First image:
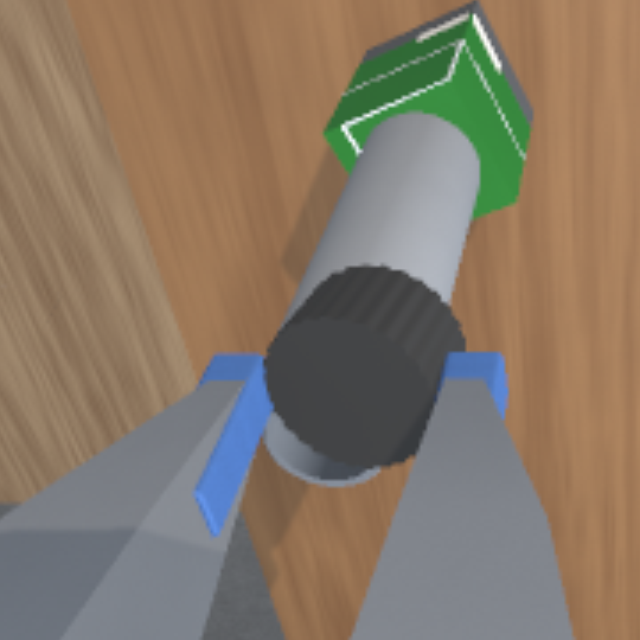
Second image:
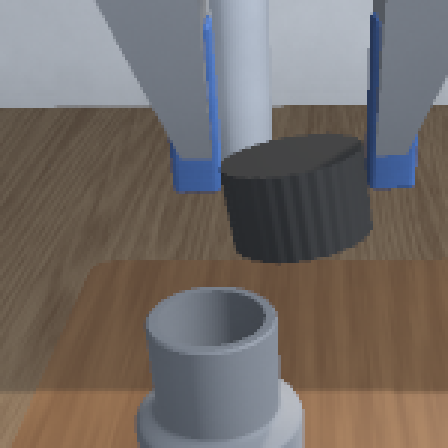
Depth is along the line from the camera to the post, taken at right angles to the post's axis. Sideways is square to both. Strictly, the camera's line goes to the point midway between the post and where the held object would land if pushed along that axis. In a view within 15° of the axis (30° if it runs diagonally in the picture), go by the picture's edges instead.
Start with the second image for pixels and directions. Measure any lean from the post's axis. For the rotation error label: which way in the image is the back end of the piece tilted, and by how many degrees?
Left, 8°
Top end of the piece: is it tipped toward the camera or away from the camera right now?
away
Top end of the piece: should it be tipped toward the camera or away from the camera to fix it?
toward
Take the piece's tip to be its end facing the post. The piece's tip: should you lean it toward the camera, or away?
away
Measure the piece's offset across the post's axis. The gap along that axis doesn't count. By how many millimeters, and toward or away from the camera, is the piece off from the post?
26.3 mm away from the camera.
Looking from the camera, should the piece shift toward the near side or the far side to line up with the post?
Near side
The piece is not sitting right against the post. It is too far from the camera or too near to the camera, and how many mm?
Too far from the camera, by 26.3 mm.
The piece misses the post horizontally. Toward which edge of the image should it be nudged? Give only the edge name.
left
